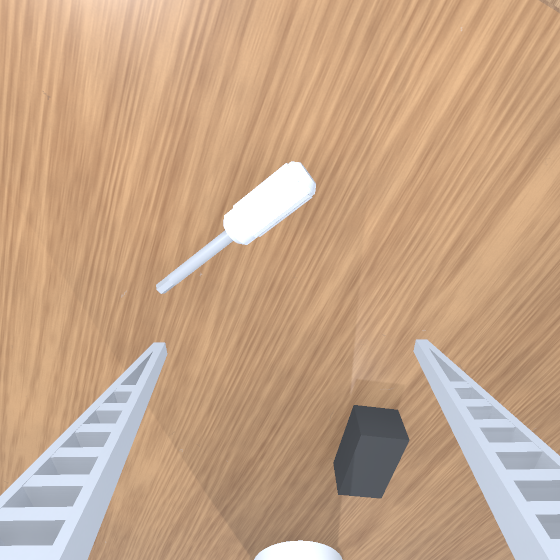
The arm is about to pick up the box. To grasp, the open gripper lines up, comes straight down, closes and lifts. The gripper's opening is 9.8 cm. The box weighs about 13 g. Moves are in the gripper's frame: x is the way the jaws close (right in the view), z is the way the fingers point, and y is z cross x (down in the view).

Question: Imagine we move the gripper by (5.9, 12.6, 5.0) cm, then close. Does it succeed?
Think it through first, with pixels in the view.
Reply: Open fingertips: (301, 447) and (444, 445)
Their height above the table: 2.0 cm
Way in: clear.
The fingers overlap it by 0.5 cm from their tips.
Width at the pads: 3.3 cm
Once gripped, the pads press on it about 5° from head-on.
Weight: about 13 g
Center of mass: (367, 452), 1.6 cm horizontally from the middle of where it's gripped
The pads can hold that.
Answer: Yes.

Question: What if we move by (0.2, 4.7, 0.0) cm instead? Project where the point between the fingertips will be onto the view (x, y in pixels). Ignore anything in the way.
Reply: (293, 428)

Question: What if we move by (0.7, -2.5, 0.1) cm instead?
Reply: (309, 289)

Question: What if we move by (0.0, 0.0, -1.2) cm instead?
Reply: (291, 367)

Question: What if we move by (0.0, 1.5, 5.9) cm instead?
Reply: (286, 301)
